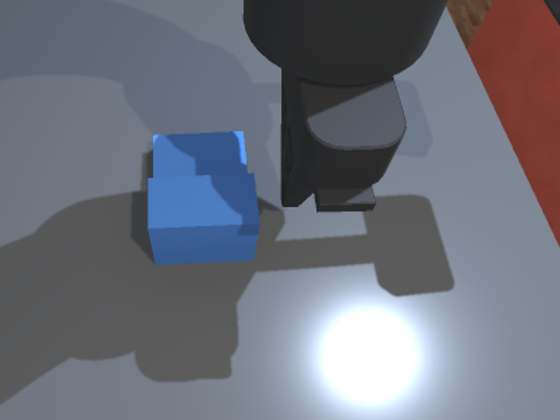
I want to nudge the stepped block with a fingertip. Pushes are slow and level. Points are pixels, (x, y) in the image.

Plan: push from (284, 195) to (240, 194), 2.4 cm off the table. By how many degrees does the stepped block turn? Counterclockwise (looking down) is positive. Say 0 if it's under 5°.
0
